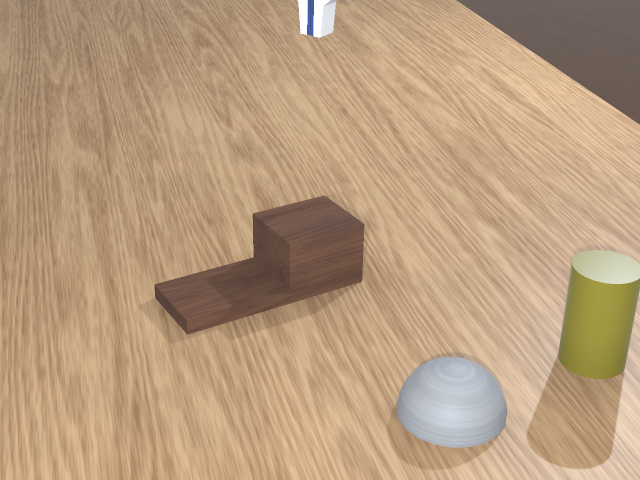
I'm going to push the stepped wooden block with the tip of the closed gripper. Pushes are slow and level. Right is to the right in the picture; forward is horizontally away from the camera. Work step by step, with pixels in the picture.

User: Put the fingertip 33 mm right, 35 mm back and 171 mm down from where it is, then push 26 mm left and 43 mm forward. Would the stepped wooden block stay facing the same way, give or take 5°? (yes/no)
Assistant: Center of mass: (288, 258)
Path: (359, 276) to (323, 248)
Looking along the push, its line passes 27 mm right of the center of mass.
Pushing on the right turns it counterclockwise.
Answer: no
